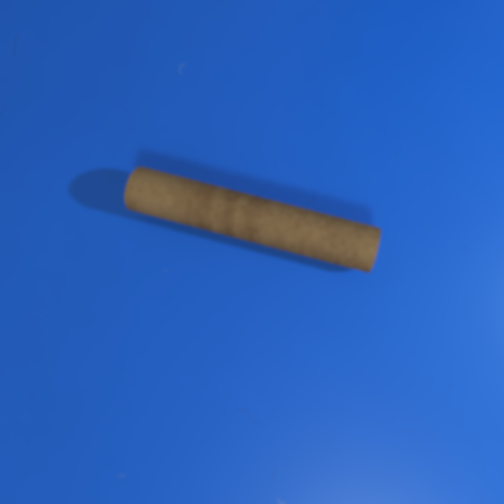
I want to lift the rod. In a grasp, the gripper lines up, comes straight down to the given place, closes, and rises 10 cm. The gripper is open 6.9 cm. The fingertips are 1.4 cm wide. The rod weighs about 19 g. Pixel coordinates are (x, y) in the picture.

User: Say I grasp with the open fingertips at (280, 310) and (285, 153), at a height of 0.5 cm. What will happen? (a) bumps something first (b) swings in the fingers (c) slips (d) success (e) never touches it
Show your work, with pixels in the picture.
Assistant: Way in: clear.
The fingers overlap it by 1.4 cm from their tips.
Width at the pads: 2.2 cm
Once gripped, the pads press on it head-on.
Weight: about 19 g
Center of mass: (253, 218), 1.3 cm horizontally from the middle of where it's gripped
The pads can hold that.
Answer: d
